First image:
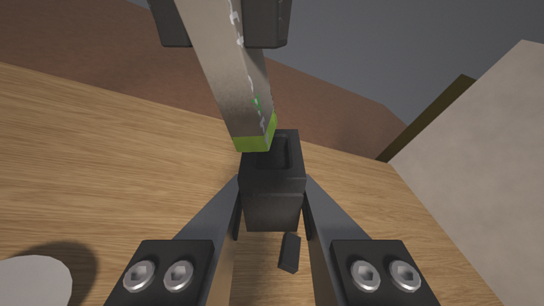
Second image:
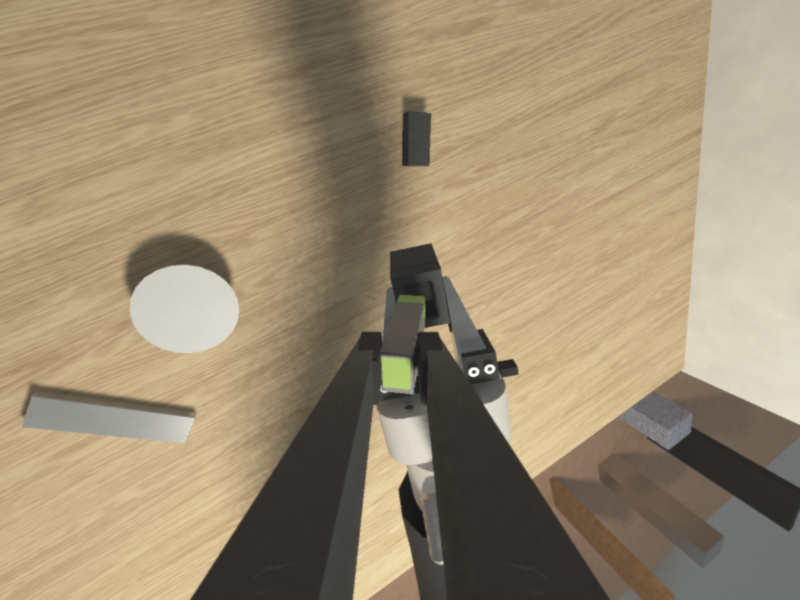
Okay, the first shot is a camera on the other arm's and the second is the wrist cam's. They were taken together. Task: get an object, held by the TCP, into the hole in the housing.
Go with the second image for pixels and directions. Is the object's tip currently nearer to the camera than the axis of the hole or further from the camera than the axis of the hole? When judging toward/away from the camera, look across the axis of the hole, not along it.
Further
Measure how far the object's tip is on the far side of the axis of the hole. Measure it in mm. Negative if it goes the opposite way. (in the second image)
0.9
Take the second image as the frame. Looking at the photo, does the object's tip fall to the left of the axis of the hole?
Yes
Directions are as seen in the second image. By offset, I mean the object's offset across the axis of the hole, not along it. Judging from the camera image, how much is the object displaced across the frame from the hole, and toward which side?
4.7 mm toward the left
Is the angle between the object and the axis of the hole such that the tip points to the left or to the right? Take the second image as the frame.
Right
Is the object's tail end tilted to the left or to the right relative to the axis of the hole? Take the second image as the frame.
Left
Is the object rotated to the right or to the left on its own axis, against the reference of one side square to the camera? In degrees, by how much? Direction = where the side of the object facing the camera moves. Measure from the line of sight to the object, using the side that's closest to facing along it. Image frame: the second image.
Left, 12.4°
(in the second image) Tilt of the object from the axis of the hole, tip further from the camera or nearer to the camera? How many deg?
0.0°
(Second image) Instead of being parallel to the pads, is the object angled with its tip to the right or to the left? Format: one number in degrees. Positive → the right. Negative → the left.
9.1
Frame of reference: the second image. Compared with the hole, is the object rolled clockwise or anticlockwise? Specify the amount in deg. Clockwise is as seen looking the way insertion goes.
Clockwise, 10.7°
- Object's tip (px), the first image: x=258, y=137
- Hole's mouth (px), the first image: x=272, y=149
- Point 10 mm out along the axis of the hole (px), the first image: x=272, y=127
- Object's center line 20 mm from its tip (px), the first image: x=242, y=83
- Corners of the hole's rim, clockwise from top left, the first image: x=256, y=135, x=287, y=135, x=290, y=167, x=253, y=167
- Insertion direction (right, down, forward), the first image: [0.00, 0.75, 0.66]
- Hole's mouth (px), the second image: x=421, y=302
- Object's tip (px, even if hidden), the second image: x=412, y=312
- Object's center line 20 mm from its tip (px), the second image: x=405, y=337
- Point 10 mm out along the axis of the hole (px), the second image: x=423, y=312
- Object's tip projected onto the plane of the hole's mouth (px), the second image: x=411, y=305
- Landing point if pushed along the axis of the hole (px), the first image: x=259, y=150
